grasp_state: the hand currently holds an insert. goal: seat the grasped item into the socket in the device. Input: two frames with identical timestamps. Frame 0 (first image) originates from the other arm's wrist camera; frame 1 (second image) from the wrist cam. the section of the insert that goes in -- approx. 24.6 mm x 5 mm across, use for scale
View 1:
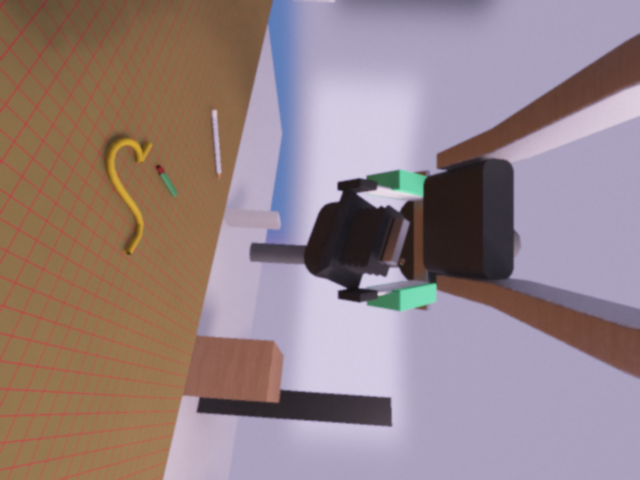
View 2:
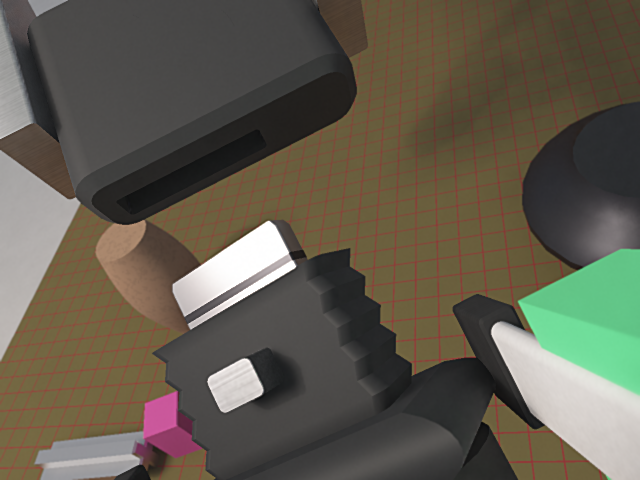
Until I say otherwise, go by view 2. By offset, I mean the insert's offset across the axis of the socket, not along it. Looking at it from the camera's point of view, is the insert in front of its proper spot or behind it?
behind

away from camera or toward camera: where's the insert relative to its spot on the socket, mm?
away from camera, 12.9 mm

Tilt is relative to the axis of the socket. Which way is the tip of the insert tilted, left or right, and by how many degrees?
Left, 3 degrees

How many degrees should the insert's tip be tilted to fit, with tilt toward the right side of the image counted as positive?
3°

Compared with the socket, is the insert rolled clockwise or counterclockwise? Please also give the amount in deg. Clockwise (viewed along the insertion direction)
Counterclockwise, 24°

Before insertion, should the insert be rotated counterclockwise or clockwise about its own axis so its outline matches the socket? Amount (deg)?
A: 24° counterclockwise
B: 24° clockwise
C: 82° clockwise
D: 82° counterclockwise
B

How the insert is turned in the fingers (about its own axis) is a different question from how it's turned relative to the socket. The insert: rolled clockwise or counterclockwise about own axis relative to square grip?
Counterclockwise

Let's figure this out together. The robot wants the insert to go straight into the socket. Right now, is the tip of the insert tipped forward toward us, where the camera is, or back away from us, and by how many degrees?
Forward toward us, 15 degrees.

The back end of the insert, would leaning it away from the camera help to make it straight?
No
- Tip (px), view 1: (400, 241)
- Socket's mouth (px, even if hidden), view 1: (432, 236)
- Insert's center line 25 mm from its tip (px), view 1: (366, 240)
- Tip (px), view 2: (226, 253)
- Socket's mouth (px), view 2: (193, 173)
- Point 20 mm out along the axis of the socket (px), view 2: (237, 278)
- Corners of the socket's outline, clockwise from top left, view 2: (114, 201), (258, 128), (267, 146), (132, 215)
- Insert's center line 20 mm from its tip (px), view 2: (277, 357)
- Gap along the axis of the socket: 8.9 mm
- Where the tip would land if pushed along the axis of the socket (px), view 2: (209, 212)
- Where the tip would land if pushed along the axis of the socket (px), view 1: (411, 241)

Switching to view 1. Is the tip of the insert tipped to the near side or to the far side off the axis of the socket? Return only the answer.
Far side

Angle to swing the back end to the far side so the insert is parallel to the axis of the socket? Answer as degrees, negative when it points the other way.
16
